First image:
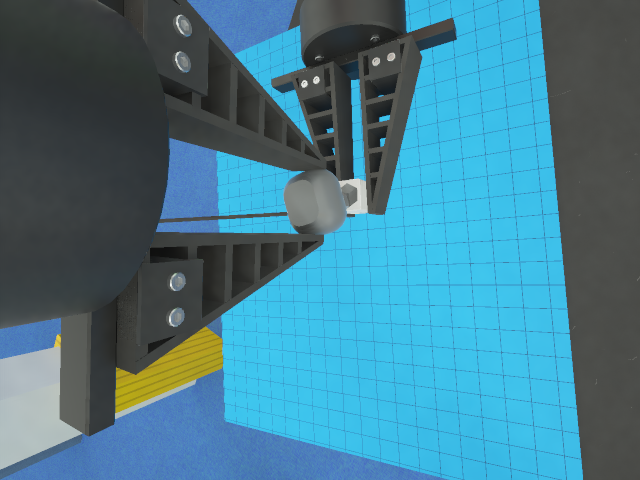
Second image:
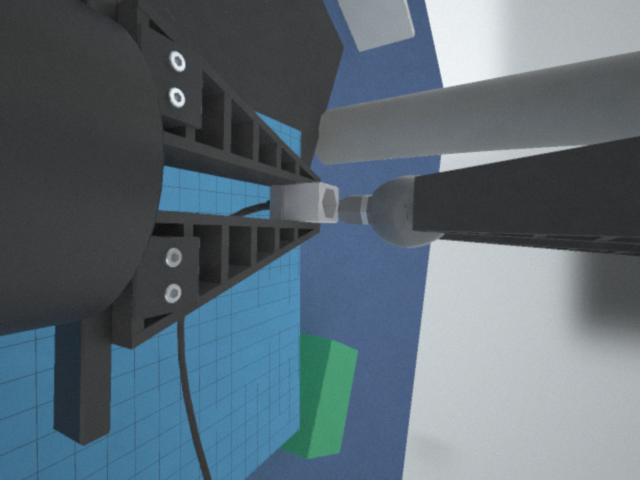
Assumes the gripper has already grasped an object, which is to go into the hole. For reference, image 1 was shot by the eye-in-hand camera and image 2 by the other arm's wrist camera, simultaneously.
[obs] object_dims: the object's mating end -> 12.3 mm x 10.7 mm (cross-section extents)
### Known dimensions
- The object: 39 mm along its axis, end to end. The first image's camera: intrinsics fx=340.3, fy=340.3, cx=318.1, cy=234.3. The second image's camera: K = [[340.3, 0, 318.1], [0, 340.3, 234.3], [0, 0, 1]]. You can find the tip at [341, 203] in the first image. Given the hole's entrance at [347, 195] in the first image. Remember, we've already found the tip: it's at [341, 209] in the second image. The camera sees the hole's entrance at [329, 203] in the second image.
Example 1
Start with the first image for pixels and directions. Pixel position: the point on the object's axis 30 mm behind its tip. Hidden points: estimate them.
[312, 203]
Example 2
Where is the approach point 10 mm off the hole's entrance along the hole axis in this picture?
[339, 193]
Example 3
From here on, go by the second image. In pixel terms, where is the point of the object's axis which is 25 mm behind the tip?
[404, 210]
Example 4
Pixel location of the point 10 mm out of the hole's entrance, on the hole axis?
[353, 202]
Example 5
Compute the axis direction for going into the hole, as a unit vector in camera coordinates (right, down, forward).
[-0.88, -0.02, 0.48]
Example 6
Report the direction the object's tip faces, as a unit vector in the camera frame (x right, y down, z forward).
[-0.91, -0.04, 0.41]
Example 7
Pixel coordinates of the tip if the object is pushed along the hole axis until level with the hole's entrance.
[334, 209]
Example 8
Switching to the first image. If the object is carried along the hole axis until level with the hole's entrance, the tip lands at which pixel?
[344, 203]
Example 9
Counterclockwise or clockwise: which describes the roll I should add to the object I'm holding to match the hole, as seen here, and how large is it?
Clockwise, 12°.
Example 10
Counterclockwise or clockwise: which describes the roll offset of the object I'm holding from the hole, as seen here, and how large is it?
Counterclockwise, 12°.
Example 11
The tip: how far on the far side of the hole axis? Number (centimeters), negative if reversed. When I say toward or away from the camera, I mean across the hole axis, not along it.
0.1
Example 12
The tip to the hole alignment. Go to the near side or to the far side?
Near side
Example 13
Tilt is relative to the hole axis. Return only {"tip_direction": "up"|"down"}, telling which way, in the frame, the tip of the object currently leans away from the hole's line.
{"tip_direction": "up"}
